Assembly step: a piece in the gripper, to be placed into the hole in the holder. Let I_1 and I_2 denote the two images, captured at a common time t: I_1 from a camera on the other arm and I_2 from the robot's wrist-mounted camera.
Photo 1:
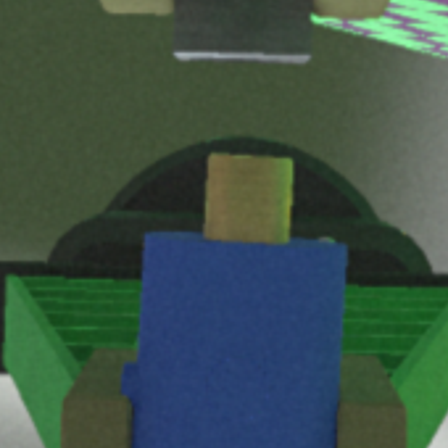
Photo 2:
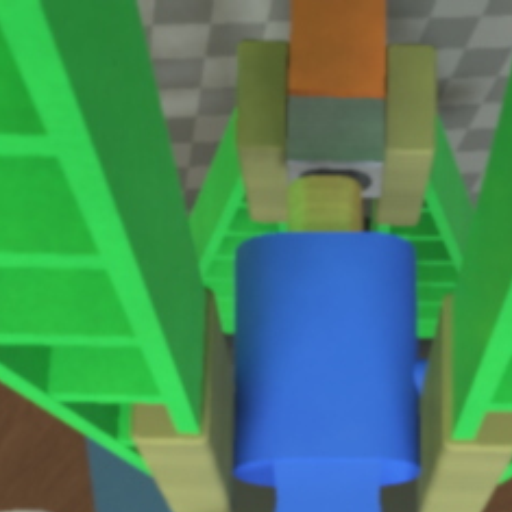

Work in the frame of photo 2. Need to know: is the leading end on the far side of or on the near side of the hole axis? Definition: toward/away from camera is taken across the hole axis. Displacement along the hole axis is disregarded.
near side
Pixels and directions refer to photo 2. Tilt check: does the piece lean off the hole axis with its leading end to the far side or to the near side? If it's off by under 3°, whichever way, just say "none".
none
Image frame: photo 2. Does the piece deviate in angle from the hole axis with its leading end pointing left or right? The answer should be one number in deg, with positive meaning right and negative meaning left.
-2
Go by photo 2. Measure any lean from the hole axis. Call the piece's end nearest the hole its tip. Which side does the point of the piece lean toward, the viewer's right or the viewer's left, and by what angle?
The viewer's left, 2°
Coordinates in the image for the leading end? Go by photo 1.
(251, 156)
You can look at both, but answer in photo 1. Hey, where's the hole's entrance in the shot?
(242, 60)
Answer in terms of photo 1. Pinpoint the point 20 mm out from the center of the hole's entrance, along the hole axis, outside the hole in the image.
(236, 250)
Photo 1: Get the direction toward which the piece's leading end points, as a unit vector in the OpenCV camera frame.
[0.06, -1.00, 0.05]
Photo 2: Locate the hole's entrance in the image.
(334, 181)
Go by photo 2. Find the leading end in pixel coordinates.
(324, 186)
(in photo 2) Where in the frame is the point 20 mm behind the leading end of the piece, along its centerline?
(326, 328)
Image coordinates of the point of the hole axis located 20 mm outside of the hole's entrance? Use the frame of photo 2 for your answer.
(332, 306)
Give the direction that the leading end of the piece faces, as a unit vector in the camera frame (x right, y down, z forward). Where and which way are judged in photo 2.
[-0.01, -0.98, 0.21]
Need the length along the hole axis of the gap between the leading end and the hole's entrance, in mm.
10.5
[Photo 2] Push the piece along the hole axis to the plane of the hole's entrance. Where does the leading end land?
(326, 115)
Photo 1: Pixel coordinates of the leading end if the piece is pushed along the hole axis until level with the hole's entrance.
(253, 67)
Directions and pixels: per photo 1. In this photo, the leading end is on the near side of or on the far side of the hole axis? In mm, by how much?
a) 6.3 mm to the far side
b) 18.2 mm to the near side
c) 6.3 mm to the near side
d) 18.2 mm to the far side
d
